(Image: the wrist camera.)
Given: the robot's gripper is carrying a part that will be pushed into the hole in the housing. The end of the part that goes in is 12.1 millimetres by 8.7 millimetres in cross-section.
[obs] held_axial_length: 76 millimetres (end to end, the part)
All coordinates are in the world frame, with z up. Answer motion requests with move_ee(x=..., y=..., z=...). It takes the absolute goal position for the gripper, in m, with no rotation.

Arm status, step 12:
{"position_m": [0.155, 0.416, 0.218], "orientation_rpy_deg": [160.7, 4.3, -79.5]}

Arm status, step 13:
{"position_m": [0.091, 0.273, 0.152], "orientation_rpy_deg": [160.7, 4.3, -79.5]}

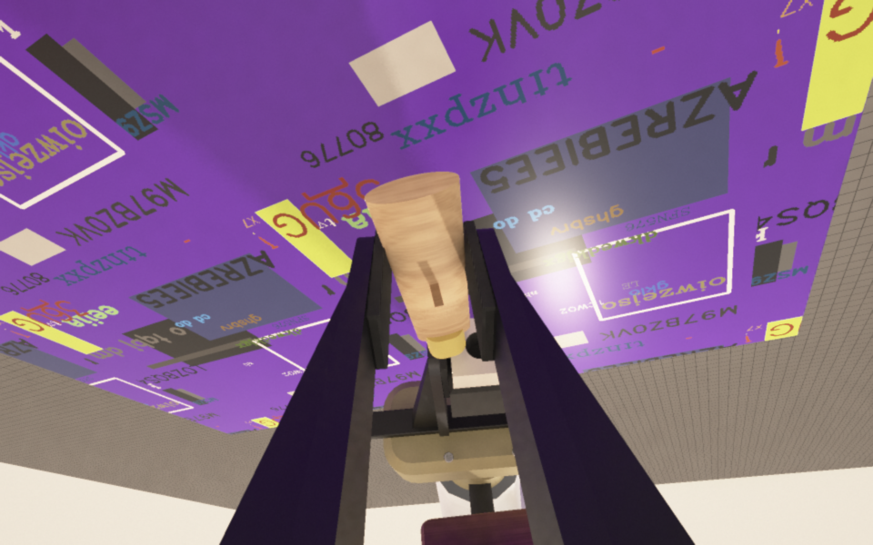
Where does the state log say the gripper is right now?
[0.091, 0.273, 0.152]

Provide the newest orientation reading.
[160.7, 4.3, -79.5]

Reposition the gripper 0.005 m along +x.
move_ee(x=0.096, y=0.273, z=0.152)
